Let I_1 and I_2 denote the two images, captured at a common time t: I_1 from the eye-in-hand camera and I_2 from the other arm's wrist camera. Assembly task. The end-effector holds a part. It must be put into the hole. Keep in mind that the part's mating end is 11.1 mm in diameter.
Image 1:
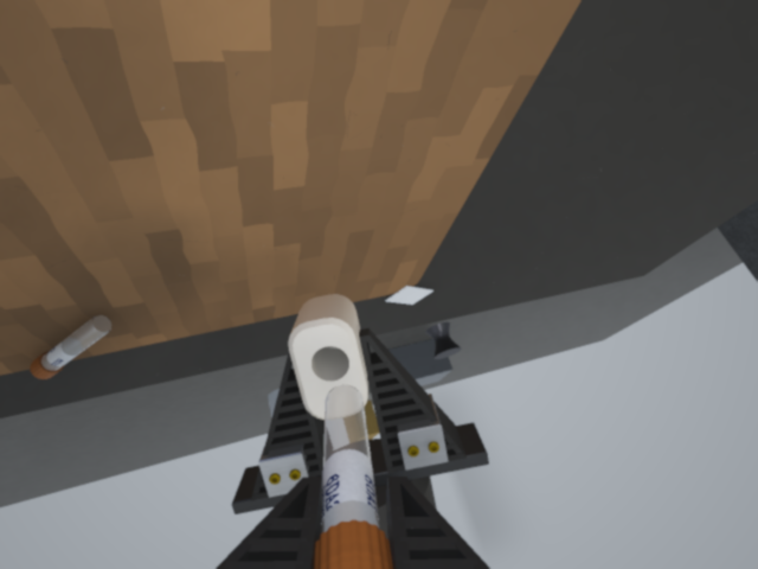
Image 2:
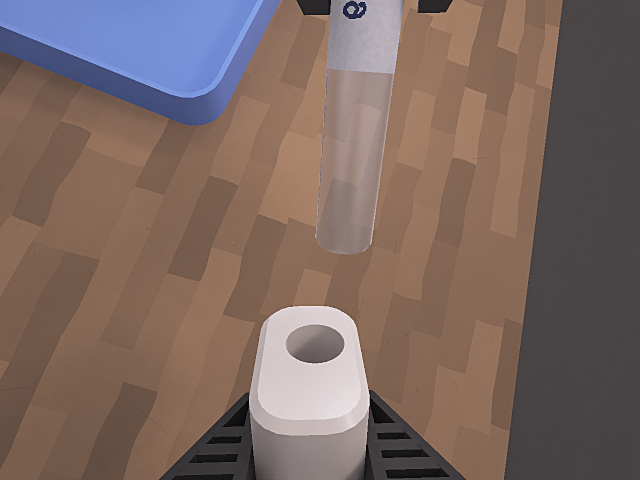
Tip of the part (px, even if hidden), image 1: (344, 400)
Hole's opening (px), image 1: (330, 363)
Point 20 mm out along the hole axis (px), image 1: (326, 392)
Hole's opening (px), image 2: (315, 342)
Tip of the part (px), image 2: (343, 242)
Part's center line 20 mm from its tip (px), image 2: (353, 140)
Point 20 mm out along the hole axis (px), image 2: (315, 264)
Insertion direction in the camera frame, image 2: [-0.01, 0.92, 0.40]
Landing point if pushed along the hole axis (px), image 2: (339, 344)
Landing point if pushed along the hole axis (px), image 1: (346, 363)
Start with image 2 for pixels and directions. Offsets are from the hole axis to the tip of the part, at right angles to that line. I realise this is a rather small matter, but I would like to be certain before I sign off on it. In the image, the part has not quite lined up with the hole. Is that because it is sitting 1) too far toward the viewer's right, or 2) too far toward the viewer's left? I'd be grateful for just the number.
1
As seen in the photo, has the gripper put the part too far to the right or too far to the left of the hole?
It has put it too far to the right.
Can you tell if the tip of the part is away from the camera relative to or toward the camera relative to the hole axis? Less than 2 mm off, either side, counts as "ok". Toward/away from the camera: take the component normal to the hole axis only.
ok
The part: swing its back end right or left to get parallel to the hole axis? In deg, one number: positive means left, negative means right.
3
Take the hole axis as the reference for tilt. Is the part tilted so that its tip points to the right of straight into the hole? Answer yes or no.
no
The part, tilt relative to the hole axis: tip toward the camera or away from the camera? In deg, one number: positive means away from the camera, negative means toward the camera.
0
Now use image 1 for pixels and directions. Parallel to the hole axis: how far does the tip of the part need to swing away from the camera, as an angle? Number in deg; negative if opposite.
0
